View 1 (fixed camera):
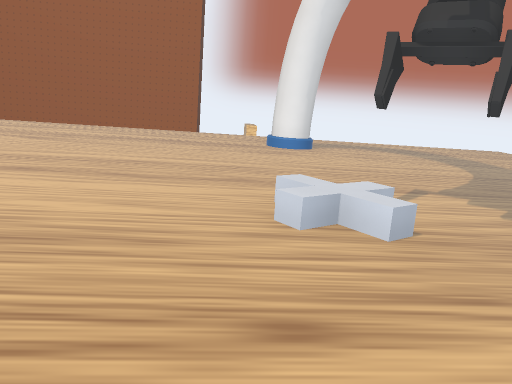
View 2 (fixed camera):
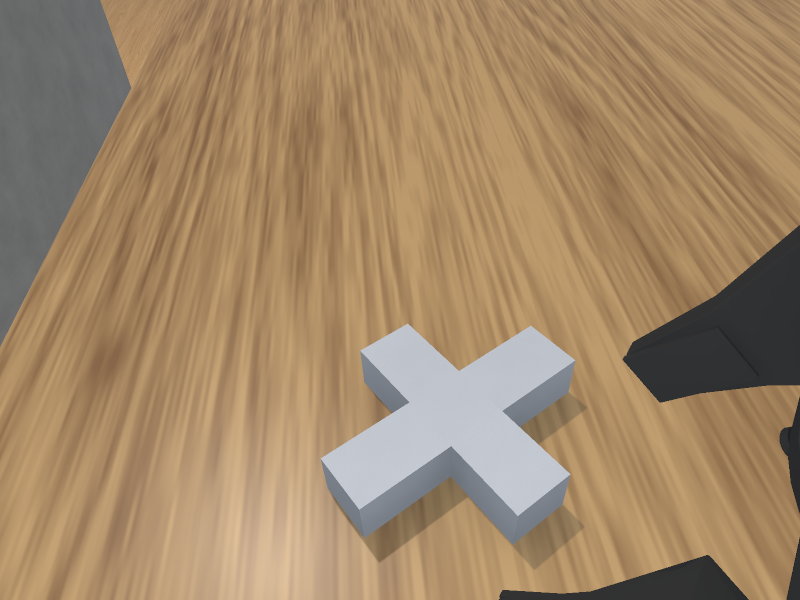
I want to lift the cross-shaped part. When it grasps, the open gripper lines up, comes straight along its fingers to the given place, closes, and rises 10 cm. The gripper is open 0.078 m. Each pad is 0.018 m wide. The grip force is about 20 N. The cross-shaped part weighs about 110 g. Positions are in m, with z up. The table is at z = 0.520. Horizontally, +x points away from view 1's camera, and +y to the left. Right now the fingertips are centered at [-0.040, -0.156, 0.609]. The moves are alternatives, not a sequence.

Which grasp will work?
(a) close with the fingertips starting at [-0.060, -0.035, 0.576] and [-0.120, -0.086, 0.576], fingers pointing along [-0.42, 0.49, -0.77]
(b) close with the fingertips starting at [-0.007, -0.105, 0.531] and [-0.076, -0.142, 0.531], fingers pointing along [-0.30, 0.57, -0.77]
(b)

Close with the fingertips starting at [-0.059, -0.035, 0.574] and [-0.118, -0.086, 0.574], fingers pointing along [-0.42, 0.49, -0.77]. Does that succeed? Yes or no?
No

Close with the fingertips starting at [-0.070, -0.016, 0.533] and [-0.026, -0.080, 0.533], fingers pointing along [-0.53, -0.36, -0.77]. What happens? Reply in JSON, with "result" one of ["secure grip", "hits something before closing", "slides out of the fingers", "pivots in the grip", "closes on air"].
{"result": "secure grip"}

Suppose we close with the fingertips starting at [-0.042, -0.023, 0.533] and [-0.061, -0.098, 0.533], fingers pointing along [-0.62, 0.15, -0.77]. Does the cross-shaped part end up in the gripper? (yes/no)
no

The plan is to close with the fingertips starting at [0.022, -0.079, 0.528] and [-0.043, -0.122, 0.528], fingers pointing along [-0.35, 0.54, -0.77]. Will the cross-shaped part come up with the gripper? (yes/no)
no

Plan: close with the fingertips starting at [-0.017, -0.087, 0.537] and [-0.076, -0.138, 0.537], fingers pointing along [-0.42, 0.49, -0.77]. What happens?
It's held firmly, and lifts cleanly.
